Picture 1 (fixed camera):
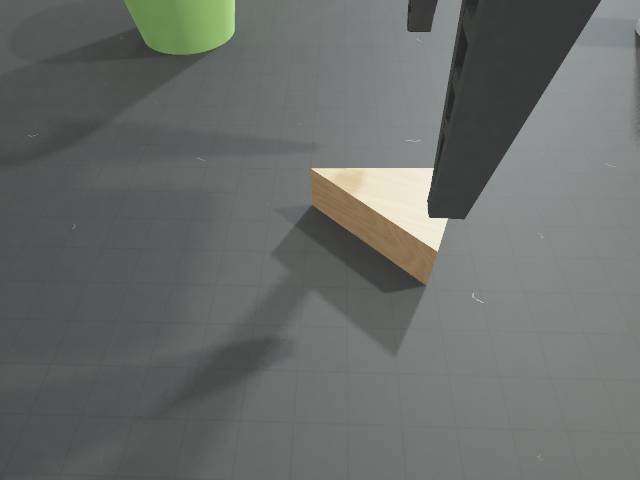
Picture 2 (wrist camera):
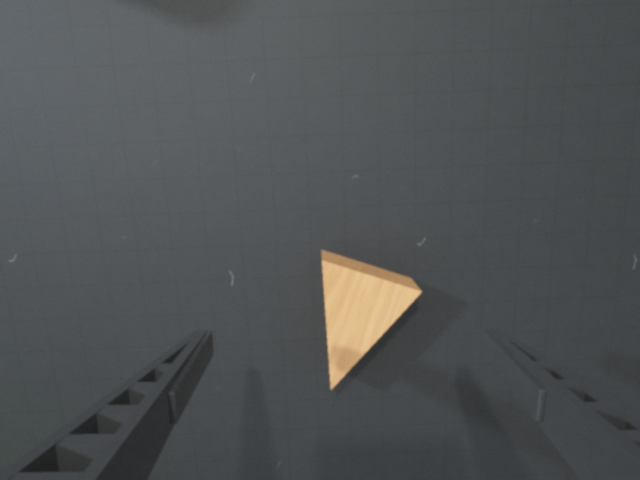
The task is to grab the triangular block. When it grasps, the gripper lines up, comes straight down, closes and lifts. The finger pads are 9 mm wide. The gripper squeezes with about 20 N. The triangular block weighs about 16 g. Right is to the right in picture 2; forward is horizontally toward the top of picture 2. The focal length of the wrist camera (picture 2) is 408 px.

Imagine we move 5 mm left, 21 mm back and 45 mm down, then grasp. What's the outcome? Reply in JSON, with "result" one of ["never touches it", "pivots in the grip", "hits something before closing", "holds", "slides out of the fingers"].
{"result": "holds"}
